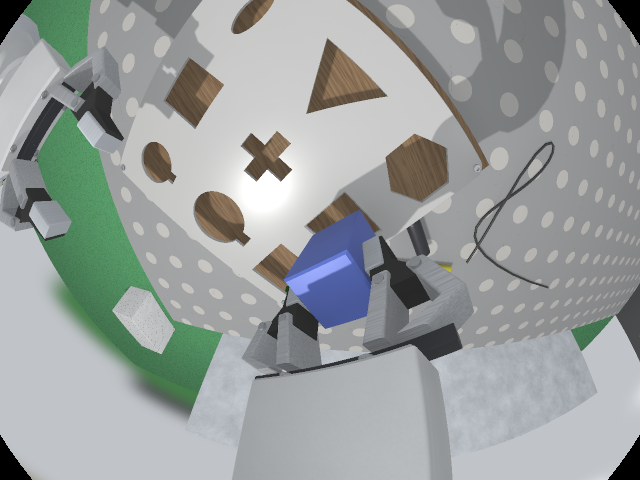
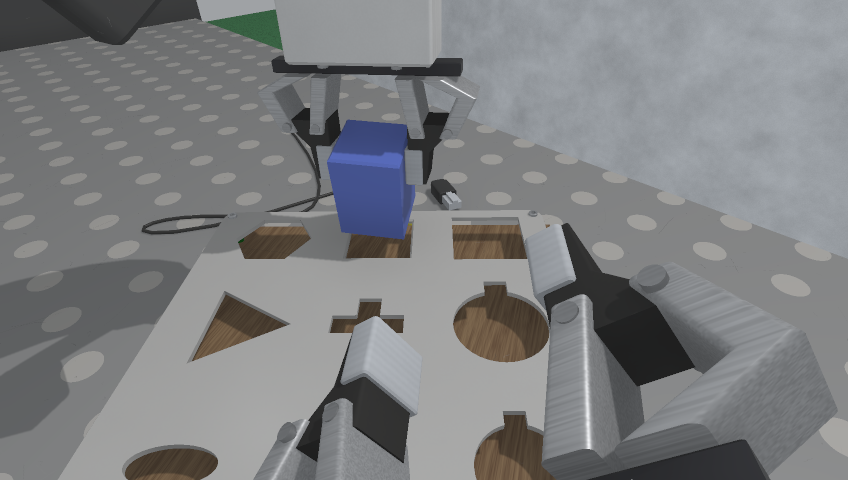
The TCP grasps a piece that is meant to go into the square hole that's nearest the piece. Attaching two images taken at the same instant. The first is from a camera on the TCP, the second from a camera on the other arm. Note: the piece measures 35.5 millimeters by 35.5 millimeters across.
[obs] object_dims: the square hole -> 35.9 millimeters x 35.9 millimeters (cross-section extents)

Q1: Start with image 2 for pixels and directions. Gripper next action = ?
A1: Swing the piece's rear end 11° away from the camera, pivoting on its leading end. Twist it 9° counterclockwise, as seen from its rear end. Shift the piece 1 mm left and 7 mm towards the camera. Then guide it straight in.
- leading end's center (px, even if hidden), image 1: (350,244)
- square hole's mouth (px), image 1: (343,228)
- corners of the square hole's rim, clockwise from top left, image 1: (305,226), (344,193), (380,230), (341,258)
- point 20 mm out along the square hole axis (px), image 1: (342,246)
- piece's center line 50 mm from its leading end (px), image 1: (335,294)
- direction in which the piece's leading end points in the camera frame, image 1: [0.25, -0.44, 0.86]
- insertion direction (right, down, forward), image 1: [0.11, -0.56, 0.82]
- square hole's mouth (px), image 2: (380,237)
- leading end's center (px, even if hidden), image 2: (379,215)
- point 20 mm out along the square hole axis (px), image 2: (377,208)
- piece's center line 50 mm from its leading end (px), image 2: (371,144)
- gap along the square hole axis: 11 mm
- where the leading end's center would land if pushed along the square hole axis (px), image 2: (381,230)
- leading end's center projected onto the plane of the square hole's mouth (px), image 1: (350,235)
